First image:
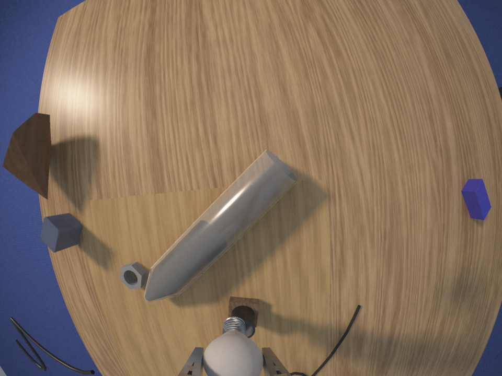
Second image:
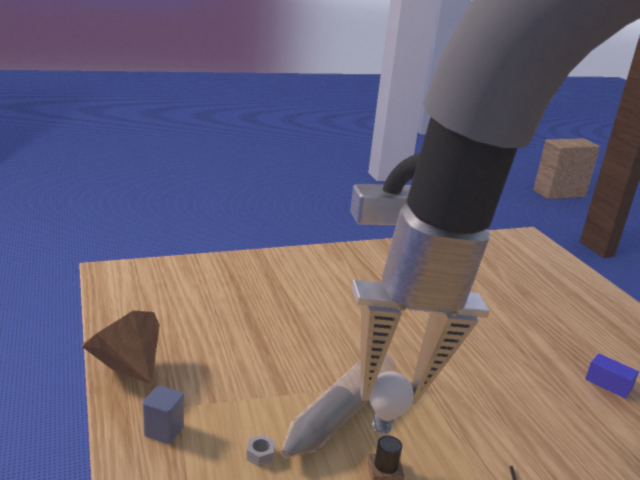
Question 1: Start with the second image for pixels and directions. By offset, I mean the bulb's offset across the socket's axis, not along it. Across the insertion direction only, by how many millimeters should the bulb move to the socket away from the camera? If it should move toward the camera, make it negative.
-7.6 mm
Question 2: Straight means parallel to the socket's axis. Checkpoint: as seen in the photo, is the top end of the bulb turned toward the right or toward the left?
right
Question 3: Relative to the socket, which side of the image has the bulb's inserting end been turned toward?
Left
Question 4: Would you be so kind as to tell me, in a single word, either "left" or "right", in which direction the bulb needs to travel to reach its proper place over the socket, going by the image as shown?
right
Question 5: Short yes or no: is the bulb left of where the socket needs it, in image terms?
Yes
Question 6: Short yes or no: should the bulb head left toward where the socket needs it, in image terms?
No
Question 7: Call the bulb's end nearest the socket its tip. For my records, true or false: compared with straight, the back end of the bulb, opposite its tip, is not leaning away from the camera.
True
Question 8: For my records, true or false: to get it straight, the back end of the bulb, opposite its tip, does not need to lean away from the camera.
False
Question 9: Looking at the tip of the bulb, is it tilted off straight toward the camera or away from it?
Away
